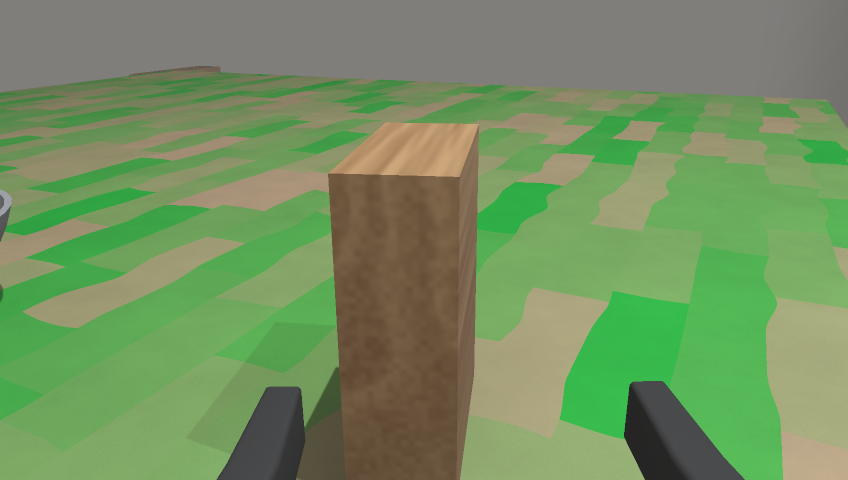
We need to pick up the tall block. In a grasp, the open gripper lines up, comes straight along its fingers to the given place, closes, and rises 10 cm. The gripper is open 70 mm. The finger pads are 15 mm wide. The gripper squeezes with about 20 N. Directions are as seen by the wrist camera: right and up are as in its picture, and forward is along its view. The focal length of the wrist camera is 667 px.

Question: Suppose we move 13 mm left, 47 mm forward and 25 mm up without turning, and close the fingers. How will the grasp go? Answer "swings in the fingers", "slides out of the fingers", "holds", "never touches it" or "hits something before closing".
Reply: holds

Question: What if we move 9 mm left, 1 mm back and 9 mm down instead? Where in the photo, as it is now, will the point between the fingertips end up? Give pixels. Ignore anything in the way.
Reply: [424, 456]

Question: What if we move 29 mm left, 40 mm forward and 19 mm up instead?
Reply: [352, 308]

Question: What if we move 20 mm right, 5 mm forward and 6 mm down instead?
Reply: [552, 435]

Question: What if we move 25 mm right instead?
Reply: [581, 413]
